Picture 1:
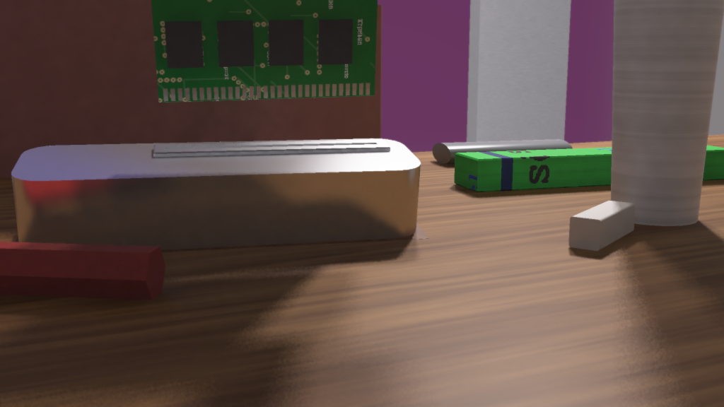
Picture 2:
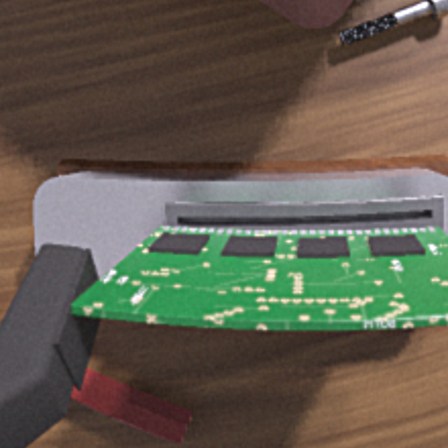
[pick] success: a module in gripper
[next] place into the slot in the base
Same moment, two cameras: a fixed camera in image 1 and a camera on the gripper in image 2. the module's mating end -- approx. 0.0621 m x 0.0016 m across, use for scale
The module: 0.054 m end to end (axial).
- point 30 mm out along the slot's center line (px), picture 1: [274, 43]
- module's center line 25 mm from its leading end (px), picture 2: [296, 265]
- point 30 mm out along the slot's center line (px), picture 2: [308, 245]
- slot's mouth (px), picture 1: [274, 145]
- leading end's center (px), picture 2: [299, 233]
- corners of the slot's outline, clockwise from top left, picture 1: [167, 147], [374, 142], [376, 144], [167, 149]

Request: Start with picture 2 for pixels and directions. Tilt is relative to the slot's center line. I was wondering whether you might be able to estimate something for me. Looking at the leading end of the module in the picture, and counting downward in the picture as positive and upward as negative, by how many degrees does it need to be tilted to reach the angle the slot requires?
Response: +3°

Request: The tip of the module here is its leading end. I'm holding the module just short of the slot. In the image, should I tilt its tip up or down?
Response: Down
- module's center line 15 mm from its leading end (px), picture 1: [268, 47]
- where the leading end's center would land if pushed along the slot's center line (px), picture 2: [298, 223]
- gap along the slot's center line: 0.0143 m

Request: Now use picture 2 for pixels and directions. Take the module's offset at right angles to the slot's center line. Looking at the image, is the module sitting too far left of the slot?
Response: Yes

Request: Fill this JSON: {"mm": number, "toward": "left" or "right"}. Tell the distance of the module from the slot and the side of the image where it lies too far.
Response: {"mm": 1.6, "toward": "left"}
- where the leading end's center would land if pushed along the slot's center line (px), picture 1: [269, 146]
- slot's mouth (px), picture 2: [305, 220]

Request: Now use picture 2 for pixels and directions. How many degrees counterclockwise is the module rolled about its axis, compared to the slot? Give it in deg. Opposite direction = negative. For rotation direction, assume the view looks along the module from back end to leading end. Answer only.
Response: -1

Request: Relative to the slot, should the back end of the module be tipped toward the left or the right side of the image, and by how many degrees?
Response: Toward the right side, 2 degrees

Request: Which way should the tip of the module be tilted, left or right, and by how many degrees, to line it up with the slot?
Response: Left, 2 degrees
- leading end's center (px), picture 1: [269, 98]

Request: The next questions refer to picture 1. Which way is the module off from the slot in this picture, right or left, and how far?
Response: Left, 1.5 mm

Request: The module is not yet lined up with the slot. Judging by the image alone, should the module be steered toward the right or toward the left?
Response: Toward the right

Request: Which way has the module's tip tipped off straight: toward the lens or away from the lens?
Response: Away from the lens, by 3°.

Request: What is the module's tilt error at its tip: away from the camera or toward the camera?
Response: The tip is off by 3° away from the camera.
